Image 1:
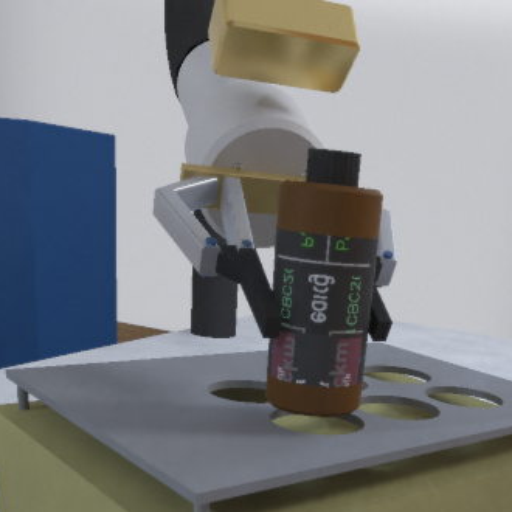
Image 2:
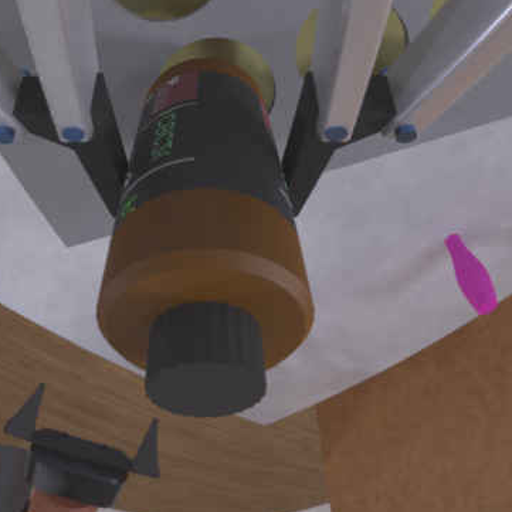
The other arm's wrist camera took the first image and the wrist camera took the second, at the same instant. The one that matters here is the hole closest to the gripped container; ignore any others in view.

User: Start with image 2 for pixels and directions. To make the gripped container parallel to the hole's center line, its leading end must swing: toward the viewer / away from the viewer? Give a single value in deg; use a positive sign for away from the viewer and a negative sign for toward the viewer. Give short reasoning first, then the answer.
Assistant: If it were straight, the gripped container would be seen about 27° from end-on
It's seen about 27° from end-on
Its back end leans 27 - 27 = 0°
Answer: 0

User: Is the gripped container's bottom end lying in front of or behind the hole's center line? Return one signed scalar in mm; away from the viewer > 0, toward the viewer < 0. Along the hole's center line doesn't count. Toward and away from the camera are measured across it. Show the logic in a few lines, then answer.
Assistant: Image 2: leading end at [204, 112], hole at [216, 94]
Image 1: leading end at [312, 404], hole at [317, 419]
Let g be the gap along the axis, d the offset away from image 2's camera, and s the offset to the right in image 2
s ≈ -4.1 mm
In image 2 it looks 5.8 mm out along the axis: 0.41 g + 0.91 d + 0.03 s = 5.8
In image 1 it looks 6.4 mm out along the axis: 0.96 g - 0.27 d + 0.11 s = 6.4
Solving: g = 8.0 mm, d = 2.9 mm
Answer: 2.9

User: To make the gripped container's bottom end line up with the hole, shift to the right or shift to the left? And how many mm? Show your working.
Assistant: Leading end at [204, 112], hole at [216, 94]
Gap along the axis ≈ 7.9 mm
Pushed straight in, it lands at [204, 102]
Its miss has a component of 11.6 px to the left
Scale that way ≈ 2.86 px/mm
Offset = 11.6 / 2.86 = 4.1 mm
Answer: Right, 4.1 mm

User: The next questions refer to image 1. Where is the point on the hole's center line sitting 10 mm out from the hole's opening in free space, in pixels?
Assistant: [319, 397]

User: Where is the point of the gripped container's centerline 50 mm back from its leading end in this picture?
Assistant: [323, 285]

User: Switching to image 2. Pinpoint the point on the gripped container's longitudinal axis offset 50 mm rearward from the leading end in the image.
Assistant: [204, 205]

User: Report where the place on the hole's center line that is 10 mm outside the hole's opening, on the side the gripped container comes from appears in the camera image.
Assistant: [216, 107]

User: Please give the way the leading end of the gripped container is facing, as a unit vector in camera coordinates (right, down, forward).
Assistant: [-0.01, -0.61, 0.80]

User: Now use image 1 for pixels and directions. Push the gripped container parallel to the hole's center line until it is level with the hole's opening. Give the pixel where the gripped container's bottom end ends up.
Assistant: [311, 422]

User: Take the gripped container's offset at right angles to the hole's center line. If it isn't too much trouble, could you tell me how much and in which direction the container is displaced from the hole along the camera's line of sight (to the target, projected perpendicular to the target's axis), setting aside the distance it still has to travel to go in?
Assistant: 4.3 mm toward the camera

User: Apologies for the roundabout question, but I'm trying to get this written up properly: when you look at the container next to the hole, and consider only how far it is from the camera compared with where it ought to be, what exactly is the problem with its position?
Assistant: It's too close to the camera

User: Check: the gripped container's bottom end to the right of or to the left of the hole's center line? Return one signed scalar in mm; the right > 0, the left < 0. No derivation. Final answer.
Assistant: -2.6
